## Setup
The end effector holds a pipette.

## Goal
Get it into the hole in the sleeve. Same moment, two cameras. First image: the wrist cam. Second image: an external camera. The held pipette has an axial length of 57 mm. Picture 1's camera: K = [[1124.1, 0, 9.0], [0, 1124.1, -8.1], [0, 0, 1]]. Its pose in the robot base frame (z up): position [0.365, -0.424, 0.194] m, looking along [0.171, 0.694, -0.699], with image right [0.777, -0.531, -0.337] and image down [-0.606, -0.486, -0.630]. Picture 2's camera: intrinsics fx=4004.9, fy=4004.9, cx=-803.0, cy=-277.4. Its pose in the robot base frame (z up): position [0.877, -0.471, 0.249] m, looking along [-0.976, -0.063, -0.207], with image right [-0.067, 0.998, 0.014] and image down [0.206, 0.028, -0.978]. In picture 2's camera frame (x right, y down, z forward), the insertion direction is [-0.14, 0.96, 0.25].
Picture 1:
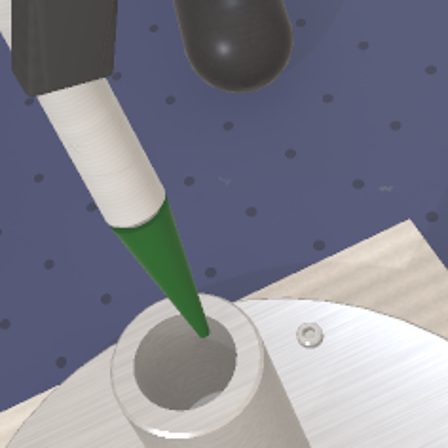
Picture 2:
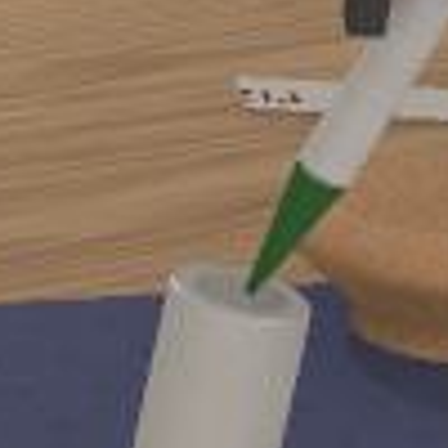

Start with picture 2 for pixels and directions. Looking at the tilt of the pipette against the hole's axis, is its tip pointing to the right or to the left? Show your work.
Tip at [249, 292]
30 mm back along its center line: [367, 99]
If it were straight, that would be at [298, 73]
The difference has a component of 73.0 px to the right
At about 8.26 px/mm, that's 73.0 / 8.26 = 8.8 mm
Its tail end leans asin(8.8 / 30) = 17° that way, so its tip points to the left
Final answer: left

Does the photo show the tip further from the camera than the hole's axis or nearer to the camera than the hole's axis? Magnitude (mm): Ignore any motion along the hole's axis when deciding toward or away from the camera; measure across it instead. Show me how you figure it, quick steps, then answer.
Picture 2: tip at [249, 292], hole at [241, 291]
Picture 1: tip at [204, 333], hole at [184, 360]
Let g be the gap along the axis, d the offset away from picture 2's camera, and s the offset to the right in picture 2
s ≈ 0.9 mm
In picture 2 it looks 0.2 mm out along the axis: 0.94 g + 0.34 d = 0.2
In picture 1 it looks 3.5 mm across the axis (right is positive): -1.0 d + 0.03 s = 3.5
Solving: g = 1.5 mm, d = -3.5 mm
Final answer: nearer, 3.5 mm

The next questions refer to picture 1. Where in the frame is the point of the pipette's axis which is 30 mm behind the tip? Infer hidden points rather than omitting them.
[91, 124]

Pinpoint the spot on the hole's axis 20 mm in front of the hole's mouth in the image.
[129, 259]

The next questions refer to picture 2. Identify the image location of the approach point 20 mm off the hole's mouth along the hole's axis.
[273, 148]

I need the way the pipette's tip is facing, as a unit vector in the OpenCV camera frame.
[-0.42, 0.86, 0.31]

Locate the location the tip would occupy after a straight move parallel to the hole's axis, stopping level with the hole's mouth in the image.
[246, 302]

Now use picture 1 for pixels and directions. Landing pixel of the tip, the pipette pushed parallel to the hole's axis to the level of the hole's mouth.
[207, 340]
